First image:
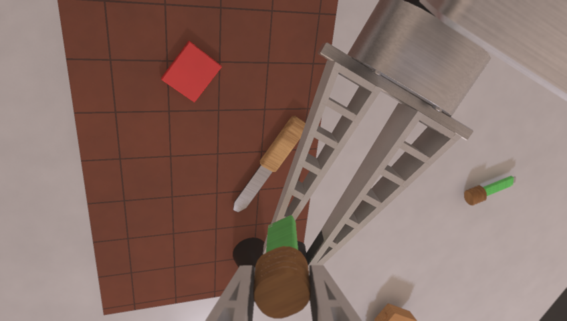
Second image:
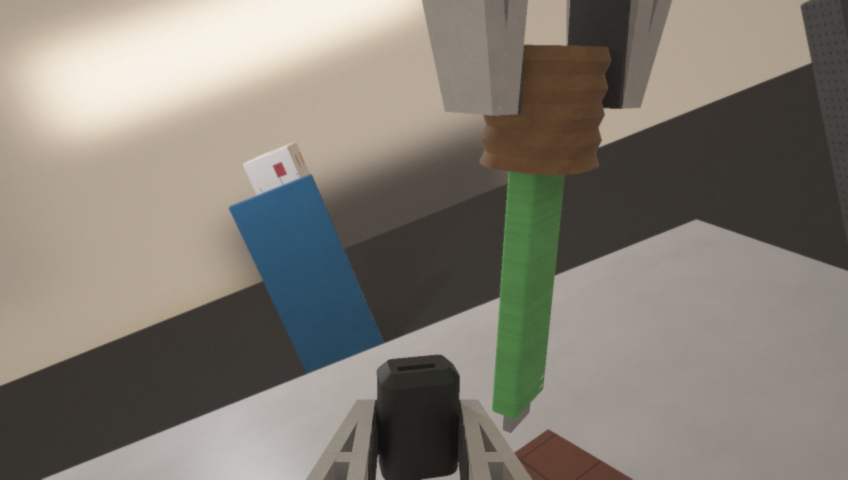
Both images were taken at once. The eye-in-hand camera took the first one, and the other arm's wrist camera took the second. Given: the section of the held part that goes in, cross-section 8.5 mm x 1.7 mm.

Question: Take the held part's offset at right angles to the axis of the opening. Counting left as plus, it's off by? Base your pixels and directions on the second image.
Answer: -21.0 mm
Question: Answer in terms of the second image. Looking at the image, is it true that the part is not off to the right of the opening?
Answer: No
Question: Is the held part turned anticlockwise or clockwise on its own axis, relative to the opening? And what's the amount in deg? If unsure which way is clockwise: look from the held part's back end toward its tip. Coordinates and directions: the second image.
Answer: Anticlockwise, 44°
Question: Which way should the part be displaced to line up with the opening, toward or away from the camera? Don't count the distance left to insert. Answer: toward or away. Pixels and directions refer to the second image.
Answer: away
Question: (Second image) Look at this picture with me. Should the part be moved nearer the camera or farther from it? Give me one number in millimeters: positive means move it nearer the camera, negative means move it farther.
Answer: -20.1 mm
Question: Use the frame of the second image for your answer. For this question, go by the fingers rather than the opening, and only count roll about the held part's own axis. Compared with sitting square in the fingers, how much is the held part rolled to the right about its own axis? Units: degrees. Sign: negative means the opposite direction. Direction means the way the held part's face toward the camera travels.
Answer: 25
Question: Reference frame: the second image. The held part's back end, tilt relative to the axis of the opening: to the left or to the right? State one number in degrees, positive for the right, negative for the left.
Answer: 1
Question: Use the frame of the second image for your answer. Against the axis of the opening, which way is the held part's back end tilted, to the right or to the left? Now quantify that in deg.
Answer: Right, 1°
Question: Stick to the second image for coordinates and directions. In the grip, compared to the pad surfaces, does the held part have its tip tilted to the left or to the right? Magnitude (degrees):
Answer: Left, 1°
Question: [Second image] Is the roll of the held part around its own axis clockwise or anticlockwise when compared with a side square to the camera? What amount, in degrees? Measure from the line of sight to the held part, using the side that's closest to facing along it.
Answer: Clockwise, 22°
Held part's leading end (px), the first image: [281, 220]
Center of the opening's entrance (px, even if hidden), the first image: [292, 269]
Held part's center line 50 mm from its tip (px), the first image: [281, 269]
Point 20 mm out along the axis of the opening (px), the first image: [293, 291]
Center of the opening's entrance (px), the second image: [416, 367]
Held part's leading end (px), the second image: [516, 421]
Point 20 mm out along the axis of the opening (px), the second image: [417, 284]
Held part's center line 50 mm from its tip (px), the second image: [538, 162]
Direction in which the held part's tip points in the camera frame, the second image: [-0.02, 0.95, 0.31]
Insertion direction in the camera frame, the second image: [0.00, 0.96, 0.29]
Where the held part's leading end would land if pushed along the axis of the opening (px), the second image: [516, 422]
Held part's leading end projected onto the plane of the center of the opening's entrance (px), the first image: [281, 220]
